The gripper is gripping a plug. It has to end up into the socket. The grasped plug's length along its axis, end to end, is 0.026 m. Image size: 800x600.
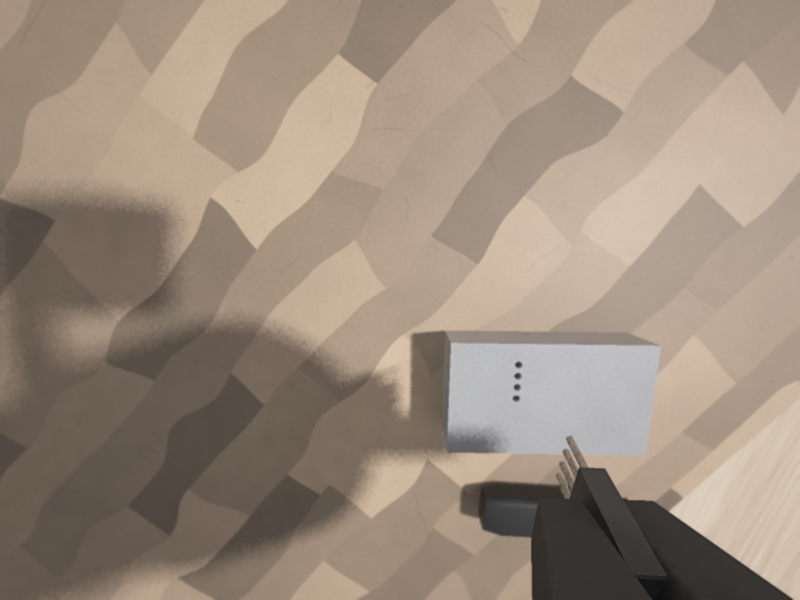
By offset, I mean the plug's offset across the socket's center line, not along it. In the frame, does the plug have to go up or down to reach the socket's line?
It has to go up in the frame.
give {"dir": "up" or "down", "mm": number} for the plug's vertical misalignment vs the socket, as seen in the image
{"dir": "down", "mm": 3}
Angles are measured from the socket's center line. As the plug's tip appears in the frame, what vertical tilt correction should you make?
Tip tilted down
